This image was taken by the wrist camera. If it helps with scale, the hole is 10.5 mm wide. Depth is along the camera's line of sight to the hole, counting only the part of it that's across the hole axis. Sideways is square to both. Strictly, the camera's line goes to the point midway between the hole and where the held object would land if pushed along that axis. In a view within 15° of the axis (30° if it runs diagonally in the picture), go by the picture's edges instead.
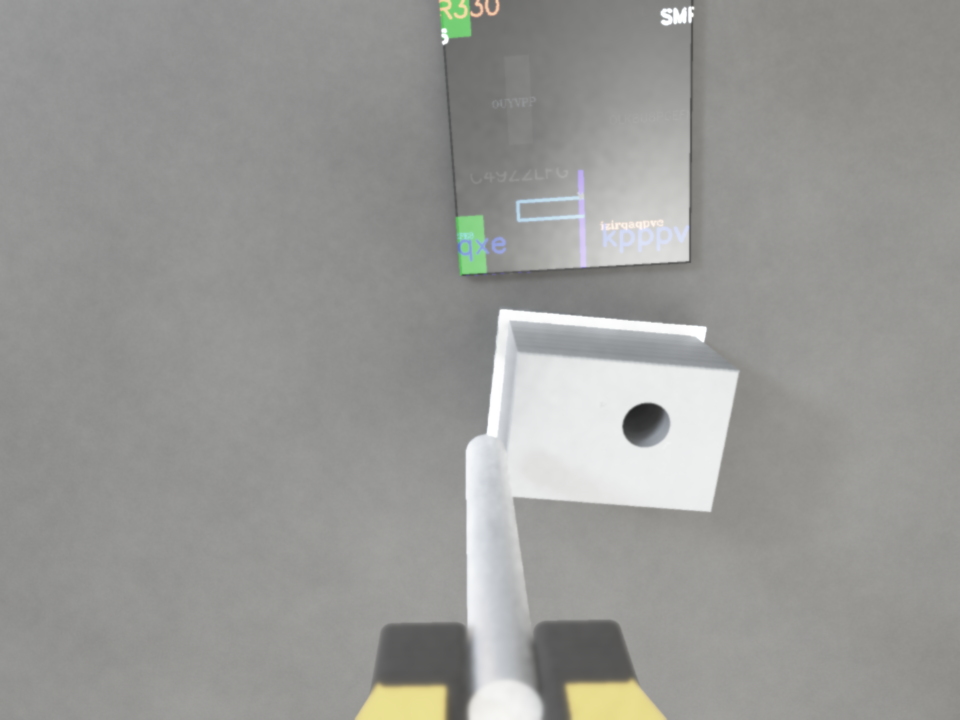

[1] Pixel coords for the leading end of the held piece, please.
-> (486, 453)
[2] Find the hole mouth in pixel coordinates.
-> (646, 425)
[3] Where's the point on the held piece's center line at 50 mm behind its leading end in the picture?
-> (496, 596)
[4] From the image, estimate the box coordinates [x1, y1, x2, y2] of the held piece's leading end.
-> [466, 434, 506, 471]
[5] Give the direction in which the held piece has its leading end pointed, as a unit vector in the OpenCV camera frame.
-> [-0.02, -0.28, 0.96]
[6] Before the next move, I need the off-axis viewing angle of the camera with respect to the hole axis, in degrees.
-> 25°
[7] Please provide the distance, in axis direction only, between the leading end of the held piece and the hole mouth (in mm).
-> 8.0 mm
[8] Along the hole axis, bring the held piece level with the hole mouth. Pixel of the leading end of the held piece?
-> (485, 438)
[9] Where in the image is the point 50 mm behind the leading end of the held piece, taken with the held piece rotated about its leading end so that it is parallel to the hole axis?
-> (496, 596)
